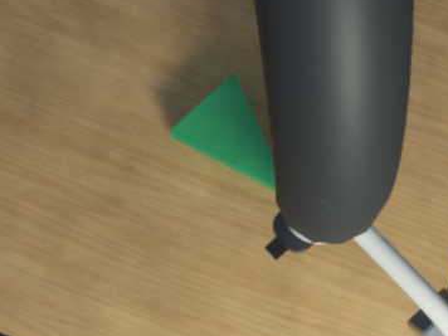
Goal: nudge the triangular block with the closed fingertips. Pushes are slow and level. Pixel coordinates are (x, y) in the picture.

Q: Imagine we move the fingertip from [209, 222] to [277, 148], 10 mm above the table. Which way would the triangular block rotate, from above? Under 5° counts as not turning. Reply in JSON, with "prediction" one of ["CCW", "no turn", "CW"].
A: {"prediction": "CCW"}
